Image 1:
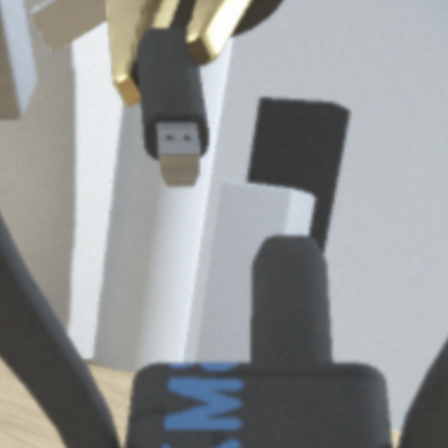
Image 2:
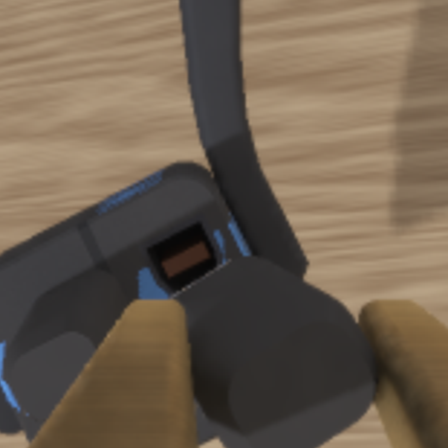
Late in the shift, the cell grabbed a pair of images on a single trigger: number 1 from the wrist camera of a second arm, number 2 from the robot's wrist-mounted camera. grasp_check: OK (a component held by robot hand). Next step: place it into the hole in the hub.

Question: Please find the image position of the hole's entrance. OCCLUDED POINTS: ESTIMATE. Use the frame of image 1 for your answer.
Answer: [187, 412]
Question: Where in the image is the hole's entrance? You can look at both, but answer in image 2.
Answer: [185, 260]
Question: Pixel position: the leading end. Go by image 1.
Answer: [180, 171]
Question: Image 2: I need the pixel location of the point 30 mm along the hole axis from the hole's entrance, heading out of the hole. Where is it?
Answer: [184, 294]
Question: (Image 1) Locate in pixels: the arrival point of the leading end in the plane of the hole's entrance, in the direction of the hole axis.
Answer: [156, 404]
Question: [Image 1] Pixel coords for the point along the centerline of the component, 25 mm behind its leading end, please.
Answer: [173, 107]
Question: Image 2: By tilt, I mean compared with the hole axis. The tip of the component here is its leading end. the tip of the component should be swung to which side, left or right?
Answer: right
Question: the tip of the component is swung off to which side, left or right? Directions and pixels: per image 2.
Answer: left
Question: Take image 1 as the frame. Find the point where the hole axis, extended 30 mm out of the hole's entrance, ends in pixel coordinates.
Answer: [196, 292]
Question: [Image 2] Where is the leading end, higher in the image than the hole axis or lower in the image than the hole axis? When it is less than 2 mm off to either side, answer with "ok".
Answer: higher
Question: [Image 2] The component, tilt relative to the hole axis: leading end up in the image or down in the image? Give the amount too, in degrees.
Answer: 3 degrees down
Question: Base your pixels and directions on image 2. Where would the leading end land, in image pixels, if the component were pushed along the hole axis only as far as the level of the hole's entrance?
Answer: [209, 233]
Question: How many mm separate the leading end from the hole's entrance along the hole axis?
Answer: 65.7 mm
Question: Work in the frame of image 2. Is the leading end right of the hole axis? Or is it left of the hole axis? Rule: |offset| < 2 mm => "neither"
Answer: right
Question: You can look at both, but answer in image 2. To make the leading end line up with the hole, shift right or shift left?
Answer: left
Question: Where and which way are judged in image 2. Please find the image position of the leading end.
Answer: [215, 311]
